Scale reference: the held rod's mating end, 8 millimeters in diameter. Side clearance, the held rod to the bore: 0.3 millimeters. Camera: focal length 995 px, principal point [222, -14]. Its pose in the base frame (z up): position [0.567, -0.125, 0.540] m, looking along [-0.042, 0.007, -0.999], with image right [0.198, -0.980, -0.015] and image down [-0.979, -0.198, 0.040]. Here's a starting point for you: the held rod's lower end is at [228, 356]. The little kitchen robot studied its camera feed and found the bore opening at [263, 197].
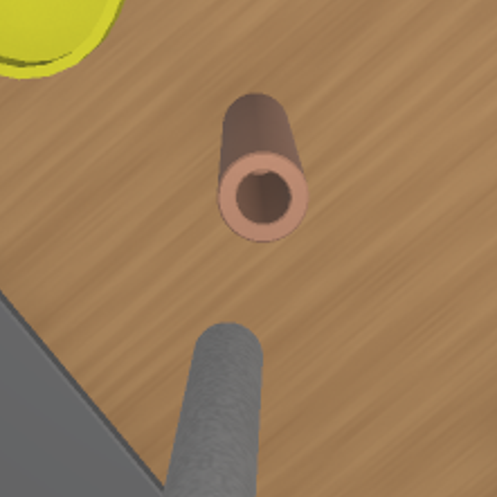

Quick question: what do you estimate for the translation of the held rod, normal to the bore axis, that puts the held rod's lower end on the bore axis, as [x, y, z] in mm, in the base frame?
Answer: [7.8, -3.7, 0.0]
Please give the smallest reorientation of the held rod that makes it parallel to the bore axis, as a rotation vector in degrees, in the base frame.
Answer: [2, 2, 0]
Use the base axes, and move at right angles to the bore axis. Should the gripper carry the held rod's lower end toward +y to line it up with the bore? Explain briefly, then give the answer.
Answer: Move to the right ≈ 5.4 mm, along [0.23, -0.97, 0.00]
Move further from the camera ≈ -6.8 mm, along [-0.97, -0.23, 0.00]
y: 5.4 × -0.97 + -6.8 × -0.23 = -3.7 mm
Final answer: no
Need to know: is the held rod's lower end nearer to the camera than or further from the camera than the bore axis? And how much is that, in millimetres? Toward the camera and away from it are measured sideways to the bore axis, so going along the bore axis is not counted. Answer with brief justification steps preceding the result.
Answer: Tip at [228, 356], bore at [263, 197]
Gap along the axis ≈ 44.8 mm
Pushed straight in, it lands at [230, 240]
Its miss has a component of 41.9 px further from the camera
Scale that way ≈ 6.21 px/mm
Offset = 41.9 / 6.21 = 6.7 mm
Final answer: 6.7 mm further
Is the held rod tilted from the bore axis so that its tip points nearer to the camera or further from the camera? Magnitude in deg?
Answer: 1° nearer
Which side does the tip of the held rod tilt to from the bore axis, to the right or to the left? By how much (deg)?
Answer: 3° right
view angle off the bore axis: 14°
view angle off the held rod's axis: 24°
